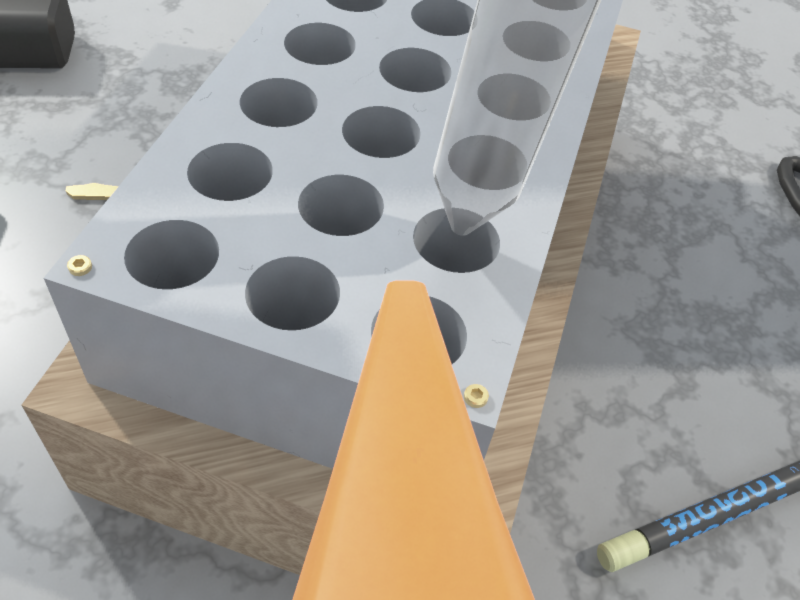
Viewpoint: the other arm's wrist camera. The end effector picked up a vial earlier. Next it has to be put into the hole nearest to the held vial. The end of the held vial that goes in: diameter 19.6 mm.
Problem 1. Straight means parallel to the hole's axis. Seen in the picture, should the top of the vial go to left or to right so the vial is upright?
left

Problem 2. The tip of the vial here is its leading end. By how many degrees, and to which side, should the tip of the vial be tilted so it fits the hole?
5° to the right

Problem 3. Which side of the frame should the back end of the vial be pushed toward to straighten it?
Left

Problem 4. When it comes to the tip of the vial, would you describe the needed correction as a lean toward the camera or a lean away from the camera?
Toward

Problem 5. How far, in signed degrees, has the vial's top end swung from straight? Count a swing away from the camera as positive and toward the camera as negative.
-5°

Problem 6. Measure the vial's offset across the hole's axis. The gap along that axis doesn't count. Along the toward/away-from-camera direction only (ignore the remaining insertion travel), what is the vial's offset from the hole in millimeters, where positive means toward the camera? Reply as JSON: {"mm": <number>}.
{"mm": -0.7}

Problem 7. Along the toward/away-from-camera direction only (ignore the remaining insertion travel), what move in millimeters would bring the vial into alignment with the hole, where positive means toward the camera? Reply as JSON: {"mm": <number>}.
{"mm": 0.7}
